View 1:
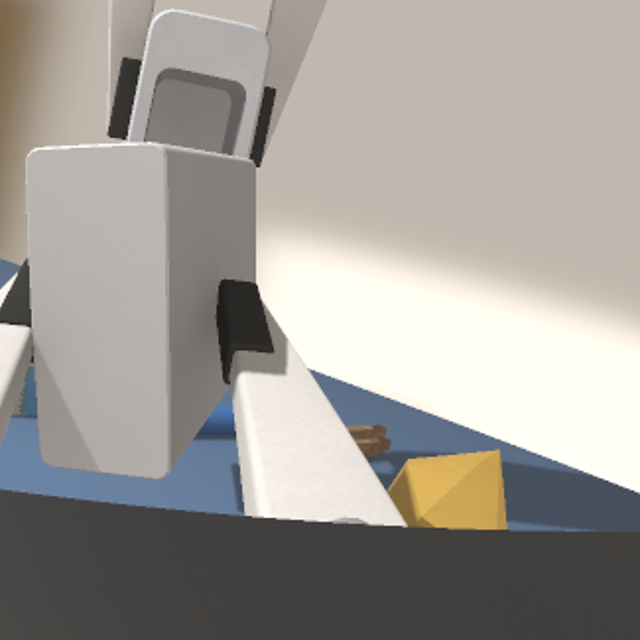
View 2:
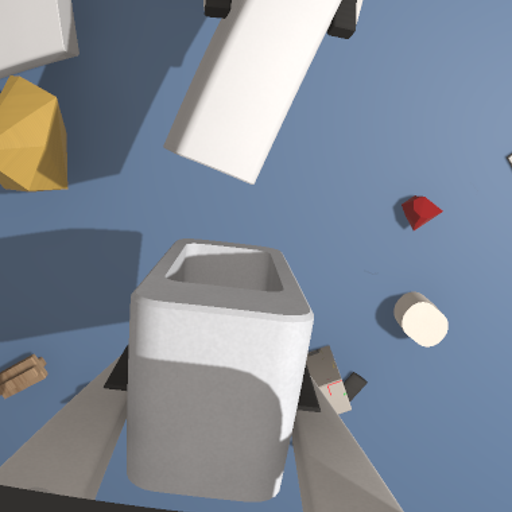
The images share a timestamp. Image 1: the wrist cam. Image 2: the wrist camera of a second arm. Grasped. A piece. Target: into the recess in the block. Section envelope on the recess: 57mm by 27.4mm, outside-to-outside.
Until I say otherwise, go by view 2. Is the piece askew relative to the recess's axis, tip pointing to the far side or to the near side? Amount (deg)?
far side, 1 degree

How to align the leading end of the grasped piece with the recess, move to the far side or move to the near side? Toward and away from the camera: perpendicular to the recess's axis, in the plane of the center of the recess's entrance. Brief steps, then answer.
Tip at (201, 163), recess at (226, 262)
Gap along the axis ≈ 26.9 mm
Pushed straight in, it lands at (193, 246)
Its miss has a component of 12.6 px to the far side
Scale that way ≈ 0.58 px/mm
Offset = 12.6 / 0.58 = 21.7 mm
So: near side

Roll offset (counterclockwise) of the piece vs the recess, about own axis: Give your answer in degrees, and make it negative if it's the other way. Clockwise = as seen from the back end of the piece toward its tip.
13

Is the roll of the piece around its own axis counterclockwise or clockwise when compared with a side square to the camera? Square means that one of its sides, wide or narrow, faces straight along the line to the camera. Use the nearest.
counterclockwise

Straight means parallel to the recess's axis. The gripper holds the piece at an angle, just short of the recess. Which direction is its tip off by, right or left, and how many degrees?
Left, 17 degrees

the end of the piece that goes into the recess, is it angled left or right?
left

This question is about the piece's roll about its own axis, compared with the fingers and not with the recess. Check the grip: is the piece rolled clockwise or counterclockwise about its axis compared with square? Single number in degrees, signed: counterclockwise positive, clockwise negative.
8
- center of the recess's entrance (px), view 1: (185, 166)
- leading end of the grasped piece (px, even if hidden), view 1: (213, 257)
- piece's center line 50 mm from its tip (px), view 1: (161, 283)
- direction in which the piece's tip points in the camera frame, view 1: [0.31, -0.22, 0.92]
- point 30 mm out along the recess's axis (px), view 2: (238, 154)
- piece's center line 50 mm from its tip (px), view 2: (266, 24)
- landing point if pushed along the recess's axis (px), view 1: (206, 242)

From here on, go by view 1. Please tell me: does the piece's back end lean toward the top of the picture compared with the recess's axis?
yes

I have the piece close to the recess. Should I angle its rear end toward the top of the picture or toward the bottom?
Bottom

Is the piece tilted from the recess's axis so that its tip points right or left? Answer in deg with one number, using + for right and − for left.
17

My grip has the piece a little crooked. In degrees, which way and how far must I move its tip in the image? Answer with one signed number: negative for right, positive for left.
17°
